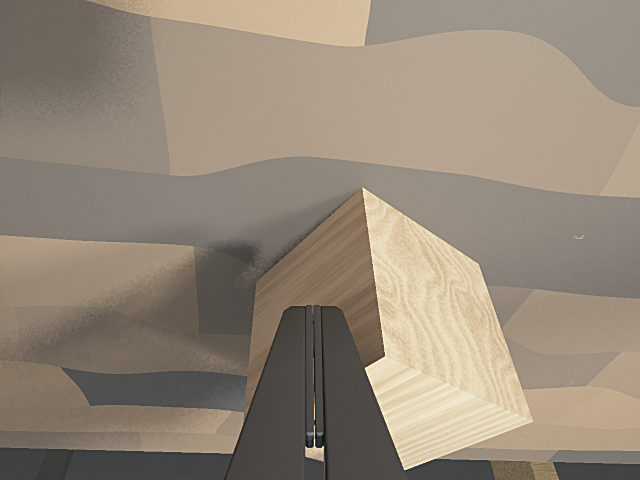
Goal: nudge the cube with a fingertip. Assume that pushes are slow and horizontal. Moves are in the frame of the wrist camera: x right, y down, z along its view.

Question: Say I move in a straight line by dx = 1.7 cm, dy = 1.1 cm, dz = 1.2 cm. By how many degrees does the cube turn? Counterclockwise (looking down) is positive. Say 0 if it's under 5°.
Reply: -19

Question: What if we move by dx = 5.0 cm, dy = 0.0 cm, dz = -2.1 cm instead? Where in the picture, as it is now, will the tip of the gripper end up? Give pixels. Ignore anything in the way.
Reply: (575, 330)

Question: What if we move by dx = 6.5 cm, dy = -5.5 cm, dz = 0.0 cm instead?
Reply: (590, 78)

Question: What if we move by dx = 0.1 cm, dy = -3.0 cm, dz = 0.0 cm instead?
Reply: (316, 184)
